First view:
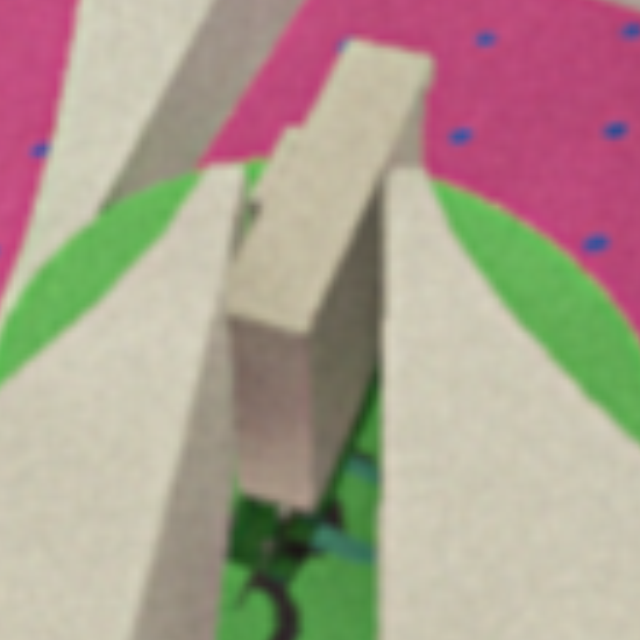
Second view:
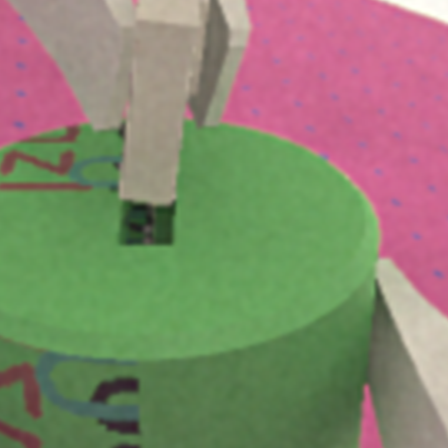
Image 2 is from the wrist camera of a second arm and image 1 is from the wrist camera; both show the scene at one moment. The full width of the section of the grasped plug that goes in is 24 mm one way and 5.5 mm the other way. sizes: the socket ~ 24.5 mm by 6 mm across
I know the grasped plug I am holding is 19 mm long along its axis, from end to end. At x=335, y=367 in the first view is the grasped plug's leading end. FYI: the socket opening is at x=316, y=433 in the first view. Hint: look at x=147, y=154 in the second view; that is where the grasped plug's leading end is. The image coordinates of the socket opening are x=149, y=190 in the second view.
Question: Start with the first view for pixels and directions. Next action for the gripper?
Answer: Swing the grasped plug's tail end 8 degrees to the right, pivoting on its leading end. Move the grasped plug 2 mm nearer to the camera. Then guide it straight in.
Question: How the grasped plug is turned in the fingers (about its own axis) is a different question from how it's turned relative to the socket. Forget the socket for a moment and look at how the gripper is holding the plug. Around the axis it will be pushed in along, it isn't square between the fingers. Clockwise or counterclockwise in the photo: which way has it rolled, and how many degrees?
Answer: clockwise, 18 degrees
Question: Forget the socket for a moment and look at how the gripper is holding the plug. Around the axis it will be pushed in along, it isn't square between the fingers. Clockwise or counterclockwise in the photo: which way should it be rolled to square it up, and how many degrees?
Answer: counterclockwise, 18 degrees
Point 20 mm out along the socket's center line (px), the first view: x=349, y=249
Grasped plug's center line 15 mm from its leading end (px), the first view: x=330, y=220
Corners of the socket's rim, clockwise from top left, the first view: x=337, y=300, x=410, y=327, x=292, y=587, x=210, y=554
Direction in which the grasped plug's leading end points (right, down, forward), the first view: [0.01, 0.77, 0.64]
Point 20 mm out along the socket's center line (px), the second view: x=145, y=24
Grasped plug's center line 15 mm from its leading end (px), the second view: x=163, y=24
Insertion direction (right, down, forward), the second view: [0.00, 0.88, 0.48]
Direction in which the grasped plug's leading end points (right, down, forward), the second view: [-0.13, 0.89, 0.44]
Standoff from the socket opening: 6 mm
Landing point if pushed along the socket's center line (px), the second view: x=148, y=198
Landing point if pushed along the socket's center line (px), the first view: x=326, y=415
